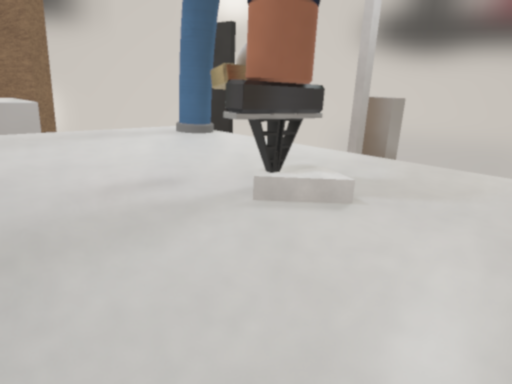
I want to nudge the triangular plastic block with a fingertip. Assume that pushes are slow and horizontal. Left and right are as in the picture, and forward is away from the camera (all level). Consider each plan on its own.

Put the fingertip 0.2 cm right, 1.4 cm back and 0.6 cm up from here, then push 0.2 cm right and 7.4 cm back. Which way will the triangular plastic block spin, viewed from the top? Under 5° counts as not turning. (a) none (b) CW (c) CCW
c

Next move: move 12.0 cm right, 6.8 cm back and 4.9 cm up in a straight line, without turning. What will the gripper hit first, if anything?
Nothing

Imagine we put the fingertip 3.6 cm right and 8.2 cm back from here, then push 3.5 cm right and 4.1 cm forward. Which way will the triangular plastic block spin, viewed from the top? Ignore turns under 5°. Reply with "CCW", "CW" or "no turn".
CCW

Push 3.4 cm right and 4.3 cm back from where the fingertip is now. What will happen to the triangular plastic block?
It slides along with almost no turn.

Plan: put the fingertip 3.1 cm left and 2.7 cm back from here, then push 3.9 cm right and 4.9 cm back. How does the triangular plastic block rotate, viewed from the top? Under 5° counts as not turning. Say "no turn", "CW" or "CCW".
CCW

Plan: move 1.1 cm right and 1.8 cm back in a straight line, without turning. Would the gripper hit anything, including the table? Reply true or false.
false

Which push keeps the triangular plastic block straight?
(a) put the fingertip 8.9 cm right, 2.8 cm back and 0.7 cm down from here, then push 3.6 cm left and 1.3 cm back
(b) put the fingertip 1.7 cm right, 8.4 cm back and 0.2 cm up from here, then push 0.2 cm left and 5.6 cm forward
(a)

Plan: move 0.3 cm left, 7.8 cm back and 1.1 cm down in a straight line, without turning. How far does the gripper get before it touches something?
About 4.6 cm

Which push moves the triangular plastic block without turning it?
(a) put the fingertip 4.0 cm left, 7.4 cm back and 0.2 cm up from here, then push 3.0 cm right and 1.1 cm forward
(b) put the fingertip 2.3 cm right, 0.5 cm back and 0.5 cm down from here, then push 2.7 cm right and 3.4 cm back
(a)
